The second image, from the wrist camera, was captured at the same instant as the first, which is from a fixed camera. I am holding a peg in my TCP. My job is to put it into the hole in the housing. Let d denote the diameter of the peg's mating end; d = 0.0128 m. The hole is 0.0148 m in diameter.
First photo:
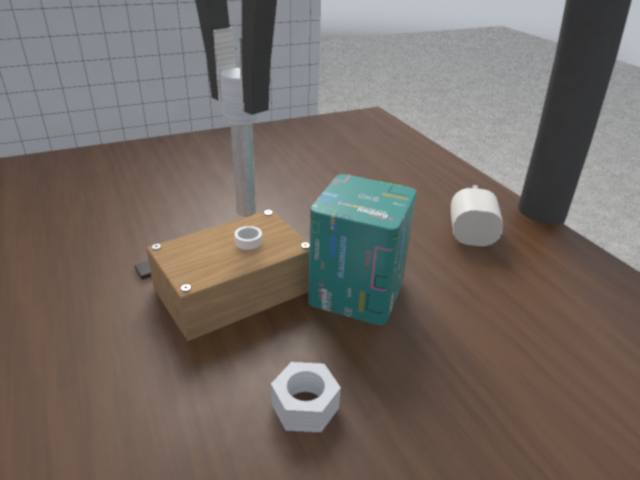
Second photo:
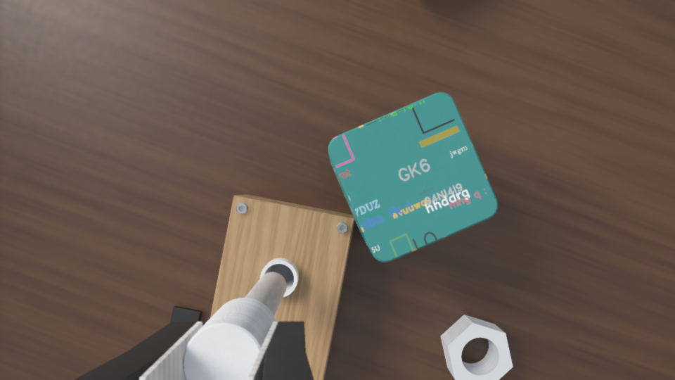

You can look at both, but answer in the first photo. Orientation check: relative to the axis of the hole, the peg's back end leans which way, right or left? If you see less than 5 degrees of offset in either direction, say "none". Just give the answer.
none
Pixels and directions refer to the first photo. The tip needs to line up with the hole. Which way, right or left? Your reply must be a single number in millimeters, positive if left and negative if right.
-0.4
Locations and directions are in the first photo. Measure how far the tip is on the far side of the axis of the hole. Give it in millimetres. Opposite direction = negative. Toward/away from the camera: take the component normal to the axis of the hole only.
0.6
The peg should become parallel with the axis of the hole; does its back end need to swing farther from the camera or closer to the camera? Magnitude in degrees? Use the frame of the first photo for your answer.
0 degrees
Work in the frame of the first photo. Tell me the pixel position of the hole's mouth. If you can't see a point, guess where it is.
(248, 233)
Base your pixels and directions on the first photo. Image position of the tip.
(246, 212)
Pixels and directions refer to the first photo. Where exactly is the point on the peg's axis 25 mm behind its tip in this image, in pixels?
(244, 178)
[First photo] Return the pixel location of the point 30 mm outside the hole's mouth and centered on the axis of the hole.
(246, 194)
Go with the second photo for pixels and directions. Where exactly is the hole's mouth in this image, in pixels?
(278, 278)
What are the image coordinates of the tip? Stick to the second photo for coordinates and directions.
(272, 286)
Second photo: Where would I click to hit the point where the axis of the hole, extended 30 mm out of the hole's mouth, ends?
(269, 293)
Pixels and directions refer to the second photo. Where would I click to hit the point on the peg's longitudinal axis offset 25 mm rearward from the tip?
(264, 299)
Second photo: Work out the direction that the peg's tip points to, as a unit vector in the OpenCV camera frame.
[0.00, 0.00, 1.00]
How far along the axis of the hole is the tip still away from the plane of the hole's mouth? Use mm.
16.3 mm
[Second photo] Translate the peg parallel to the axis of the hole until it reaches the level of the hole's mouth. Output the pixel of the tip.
(277, 278)
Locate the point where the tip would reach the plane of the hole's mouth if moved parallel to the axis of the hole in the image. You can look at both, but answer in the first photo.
(247, 232)
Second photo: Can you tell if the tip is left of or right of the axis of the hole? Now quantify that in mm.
0.7 mm left
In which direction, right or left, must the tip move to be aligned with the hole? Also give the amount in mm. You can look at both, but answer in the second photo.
0.7 mm right
